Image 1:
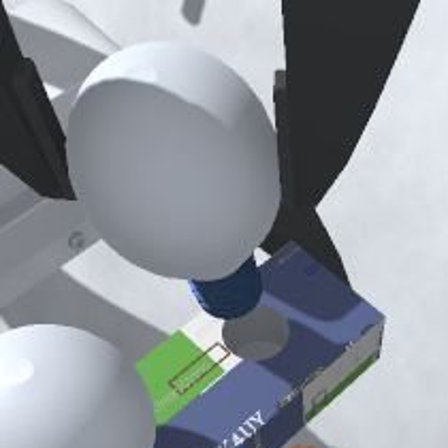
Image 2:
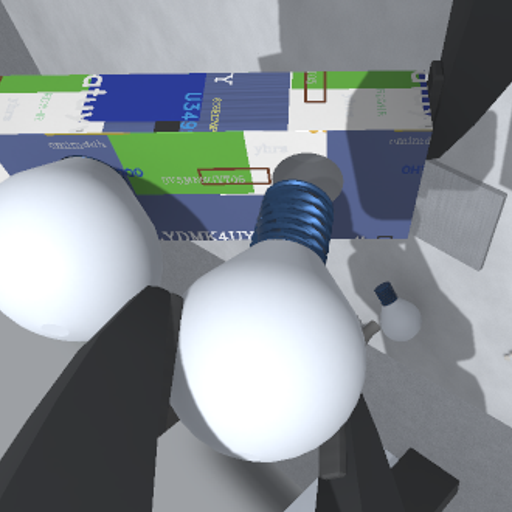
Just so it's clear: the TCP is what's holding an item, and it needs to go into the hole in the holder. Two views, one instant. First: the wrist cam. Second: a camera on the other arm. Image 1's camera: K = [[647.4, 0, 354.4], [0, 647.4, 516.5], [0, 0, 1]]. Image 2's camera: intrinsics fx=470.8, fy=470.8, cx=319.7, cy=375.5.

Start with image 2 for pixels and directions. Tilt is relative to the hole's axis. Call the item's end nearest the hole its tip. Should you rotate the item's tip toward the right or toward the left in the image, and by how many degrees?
Toward the left, 8°
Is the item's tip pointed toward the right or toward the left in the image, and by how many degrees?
Toward the right, 8°
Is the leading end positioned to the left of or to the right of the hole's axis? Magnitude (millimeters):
Left, 1.6 mm
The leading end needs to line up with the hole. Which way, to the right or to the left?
Right
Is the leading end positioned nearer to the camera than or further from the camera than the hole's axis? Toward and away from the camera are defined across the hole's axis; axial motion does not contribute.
Nearer
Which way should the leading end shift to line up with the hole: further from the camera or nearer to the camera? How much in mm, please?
Further, 4.4 mm
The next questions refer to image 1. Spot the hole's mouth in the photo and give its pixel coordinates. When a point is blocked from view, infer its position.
[255, 331]
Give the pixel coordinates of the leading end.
[230, 291]
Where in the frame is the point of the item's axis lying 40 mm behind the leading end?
[161, 129]
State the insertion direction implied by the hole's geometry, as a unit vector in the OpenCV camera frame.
[-0.04, 0.33, 0.94]
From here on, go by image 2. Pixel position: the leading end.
[298, 206]
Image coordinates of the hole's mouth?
[307, 182]
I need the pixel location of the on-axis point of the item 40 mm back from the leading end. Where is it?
[256, 403]
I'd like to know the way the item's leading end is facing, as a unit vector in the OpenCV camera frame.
[0.14, -0.90, 0.41]
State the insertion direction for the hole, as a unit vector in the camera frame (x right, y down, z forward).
[0.00, -0.91, 0.41]
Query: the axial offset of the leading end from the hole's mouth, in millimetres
10.6 mm
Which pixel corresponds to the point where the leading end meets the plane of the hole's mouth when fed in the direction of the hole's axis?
[300, 165]
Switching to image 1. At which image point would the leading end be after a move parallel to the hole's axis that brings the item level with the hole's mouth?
[237, 323]
